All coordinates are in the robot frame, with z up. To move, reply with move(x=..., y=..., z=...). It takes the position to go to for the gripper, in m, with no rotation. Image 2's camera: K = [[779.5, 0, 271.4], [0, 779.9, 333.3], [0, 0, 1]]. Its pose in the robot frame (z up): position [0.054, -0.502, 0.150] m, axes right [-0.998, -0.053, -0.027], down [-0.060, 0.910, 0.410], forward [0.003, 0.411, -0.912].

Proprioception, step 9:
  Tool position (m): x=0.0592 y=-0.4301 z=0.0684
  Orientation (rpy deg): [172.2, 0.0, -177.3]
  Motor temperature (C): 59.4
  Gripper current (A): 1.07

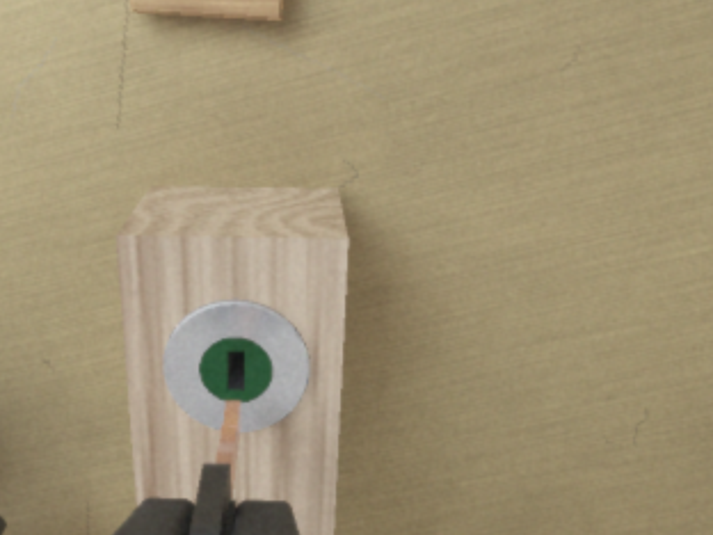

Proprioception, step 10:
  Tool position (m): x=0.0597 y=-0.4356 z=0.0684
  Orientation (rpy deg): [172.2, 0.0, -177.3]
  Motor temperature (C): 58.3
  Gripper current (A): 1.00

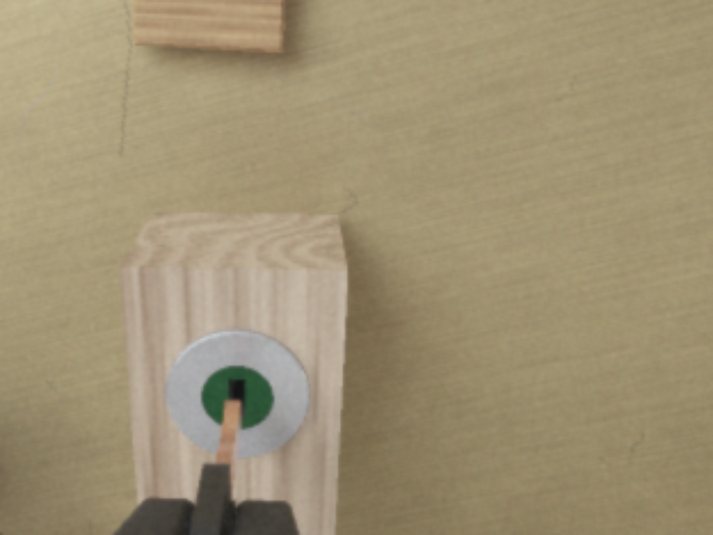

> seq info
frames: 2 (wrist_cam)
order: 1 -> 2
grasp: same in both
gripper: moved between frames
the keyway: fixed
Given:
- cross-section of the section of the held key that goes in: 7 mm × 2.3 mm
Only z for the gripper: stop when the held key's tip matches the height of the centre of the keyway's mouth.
move(x=0.0597, y=-0.4356, z=0.0607)

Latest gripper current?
1.00 A
